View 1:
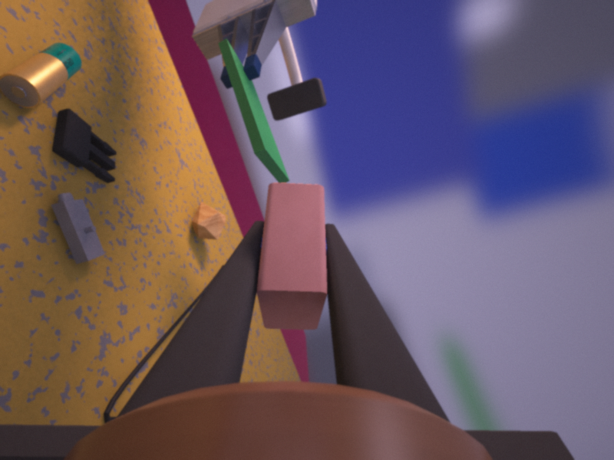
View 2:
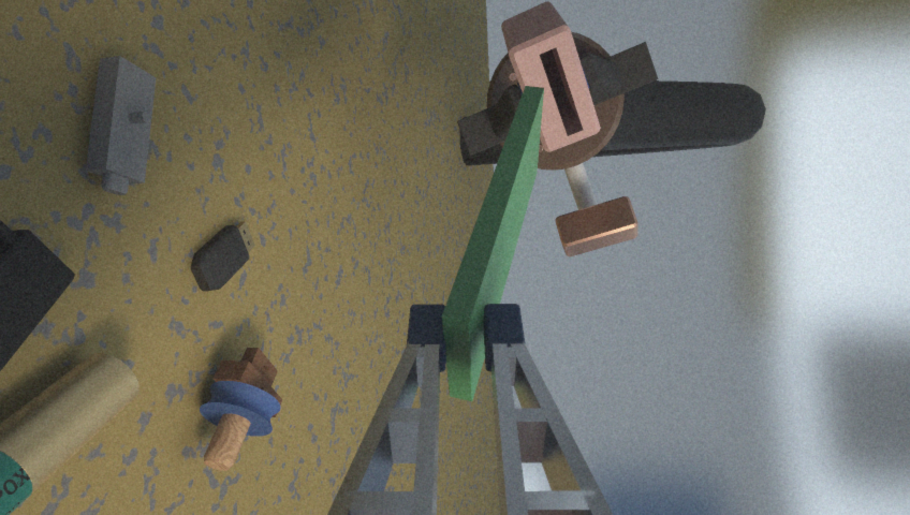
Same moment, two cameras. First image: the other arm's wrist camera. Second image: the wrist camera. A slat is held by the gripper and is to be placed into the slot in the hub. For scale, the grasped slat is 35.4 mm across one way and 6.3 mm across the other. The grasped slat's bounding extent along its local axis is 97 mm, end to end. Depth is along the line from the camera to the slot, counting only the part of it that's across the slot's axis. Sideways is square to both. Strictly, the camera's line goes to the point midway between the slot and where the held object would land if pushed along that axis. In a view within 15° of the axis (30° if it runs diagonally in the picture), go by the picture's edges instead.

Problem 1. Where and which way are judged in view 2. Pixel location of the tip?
(531, 131)
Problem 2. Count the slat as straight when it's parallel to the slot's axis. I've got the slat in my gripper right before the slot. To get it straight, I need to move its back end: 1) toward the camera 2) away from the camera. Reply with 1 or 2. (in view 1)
2
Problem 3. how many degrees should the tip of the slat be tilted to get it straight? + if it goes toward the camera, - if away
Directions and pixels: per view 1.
+5.7°
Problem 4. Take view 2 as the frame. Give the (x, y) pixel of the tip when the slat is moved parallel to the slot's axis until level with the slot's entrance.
(523, 101)
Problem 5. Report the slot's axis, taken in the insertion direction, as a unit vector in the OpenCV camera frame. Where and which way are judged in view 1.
[-0.01, 0.83, -0.56]
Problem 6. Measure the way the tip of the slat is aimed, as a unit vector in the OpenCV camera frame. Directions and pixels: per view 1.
[0.32, 0.85, -0.42]
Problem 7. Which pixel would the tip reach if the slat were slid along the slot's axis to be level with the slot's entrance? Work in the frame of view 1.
(269, 214)
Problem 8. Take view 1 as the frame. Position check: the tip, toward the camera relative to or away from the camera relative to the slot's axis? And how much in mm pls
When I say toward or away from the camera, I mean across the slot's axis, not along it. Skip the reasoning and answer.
Away, 4.1 mm
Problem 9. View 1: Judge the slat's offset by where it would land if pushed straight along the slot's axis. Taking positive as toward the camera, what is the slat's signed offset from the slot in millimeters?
-4.1 mm
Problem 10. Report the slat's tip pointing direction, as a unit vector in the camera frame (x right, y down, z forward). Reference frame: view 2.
[0.27, -0.72, 0.64]
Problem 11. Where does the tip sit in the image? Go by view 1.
(273, 168)
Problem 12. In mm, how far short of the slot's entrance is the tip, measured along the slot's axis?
32.7 mm
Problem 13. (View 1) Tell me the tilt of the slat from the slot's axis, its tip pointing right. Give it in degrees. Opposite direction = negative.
19.7
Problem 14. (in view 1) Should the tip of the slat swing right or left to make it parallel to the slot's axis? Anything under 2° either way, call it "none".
Left
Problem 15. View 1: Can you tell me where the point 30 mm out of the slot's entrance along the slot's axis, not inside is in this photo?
(300, 169)
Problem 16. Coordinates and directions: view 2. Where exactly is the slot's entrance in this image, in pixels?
(562, 93)
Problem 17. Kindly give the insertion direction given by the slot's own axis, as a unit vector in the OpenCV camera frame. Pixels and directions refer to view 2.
[0.01, -0.56, 0.83]
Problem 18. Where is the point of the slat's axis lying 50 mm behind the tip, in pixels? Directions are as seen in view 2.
(500, 228)
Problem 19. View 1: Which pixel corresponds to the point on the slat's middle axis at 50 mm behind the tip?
(252, 108)
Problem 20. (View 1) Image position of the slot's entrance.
(299, 212)
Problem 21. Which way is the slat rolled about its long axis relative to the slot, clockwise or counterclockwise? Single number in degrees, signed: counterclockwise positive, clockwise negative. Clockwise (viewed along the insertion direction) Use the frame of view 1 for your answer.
-23.4
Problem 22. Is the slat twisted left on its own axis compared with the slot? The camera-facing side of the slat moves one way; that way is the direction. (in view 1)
Yes
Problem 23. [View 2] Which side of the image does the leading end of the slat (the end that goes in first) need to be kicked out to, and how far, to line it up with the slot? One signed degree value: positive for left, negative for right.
19.5°
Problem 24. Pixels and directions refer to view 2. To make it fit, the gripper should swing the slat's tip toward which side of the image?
Left
